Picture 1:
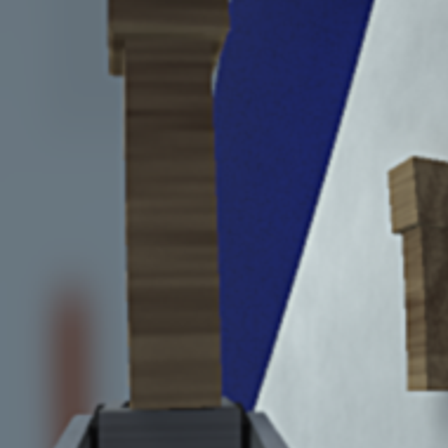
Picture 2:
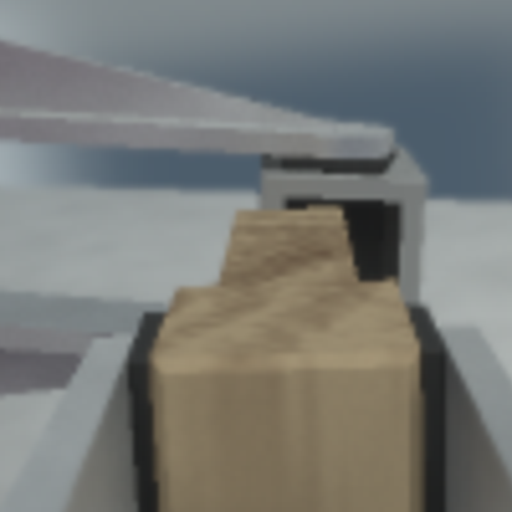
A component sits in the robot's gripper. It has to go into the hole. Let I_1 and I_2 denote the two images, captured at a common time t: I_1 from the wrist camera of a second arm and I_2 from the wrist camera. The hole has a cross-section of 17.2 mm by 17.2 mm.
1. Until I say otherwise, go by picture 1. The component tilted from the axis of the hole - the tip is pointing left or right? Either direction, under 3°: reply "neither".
neither

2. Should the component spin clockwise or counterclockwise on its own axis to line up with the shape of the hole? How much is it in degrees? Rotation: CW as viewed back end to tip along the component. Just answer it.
clockwise, 4°

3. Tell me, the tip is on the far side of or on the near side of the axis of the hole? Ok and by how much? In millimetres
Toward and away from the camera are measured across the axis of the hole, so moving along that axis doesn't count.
near side, 7.2 mm
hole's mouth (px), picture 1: (169, 403)
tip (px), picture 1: (172, 404)
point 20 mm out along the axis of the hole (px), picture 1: (167, 296)
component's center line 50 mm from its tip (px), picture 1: (166, 128)
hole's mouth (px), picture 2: (340, 257)
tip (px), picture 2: (290, 260)
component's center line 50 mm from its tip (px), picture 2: (289, 347)
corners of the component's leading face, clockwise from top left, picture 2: (236, 210), (341, 207), (343, 310), (240, 313)
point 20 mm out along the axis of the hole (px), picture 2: (347, 287)
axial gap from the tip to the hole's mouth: 0.3 mm
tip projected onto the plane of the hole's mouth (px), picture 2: (290, 260)
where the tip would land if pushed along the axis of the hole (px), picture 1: (172, 405)
